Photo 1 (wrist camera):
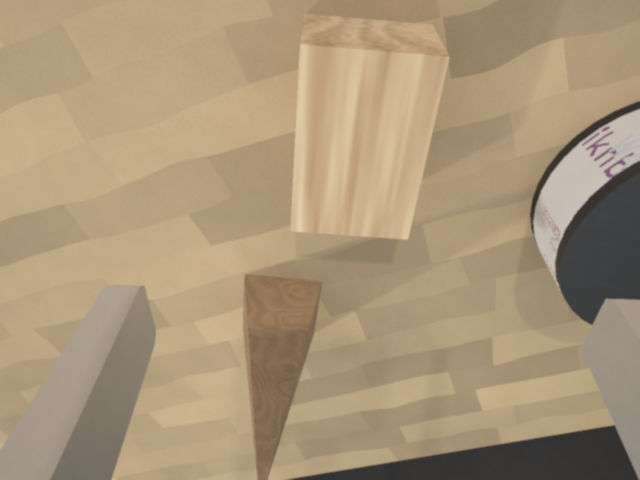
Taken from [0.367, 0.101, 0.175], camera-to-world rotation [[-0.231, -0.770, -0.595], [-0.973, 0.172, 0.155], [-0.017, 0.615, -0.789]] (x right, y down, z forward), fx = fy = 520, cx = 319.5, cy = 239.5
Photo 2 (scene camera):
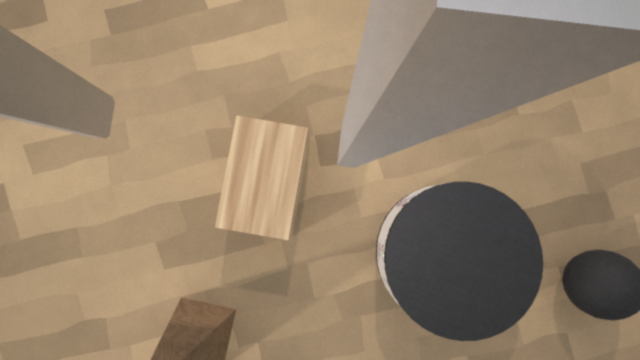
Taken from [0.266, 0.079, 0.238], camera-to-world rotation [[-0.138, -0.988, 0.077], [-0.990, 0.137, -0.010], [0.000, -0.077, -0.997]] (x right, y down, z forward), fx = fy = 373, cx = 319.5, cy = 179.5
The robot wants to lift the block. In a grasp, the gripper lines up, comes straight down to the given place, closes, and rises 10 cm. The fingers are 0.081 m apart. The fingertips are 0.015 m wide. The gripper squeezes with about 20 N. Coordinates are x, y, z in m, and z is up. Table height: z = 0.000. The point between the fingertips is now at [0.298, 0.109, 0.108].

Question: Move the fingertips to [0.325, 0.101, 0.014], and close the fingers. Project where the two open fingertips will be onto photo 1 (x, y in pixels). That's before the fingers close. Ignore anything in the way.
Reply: [222, 7] and [499, 15]

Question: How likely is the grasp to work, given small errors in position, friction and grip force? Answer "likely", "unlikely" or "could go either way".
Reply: could go either way
